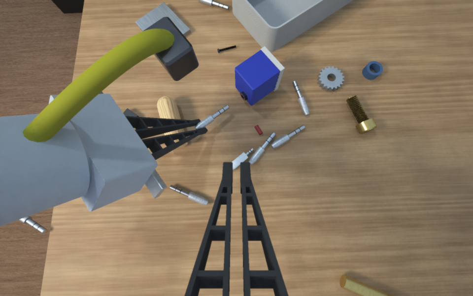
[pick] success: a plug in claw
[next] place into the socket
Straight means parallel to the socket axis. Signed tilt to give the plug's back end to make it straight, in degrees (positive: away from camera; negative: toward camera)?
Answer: +8°
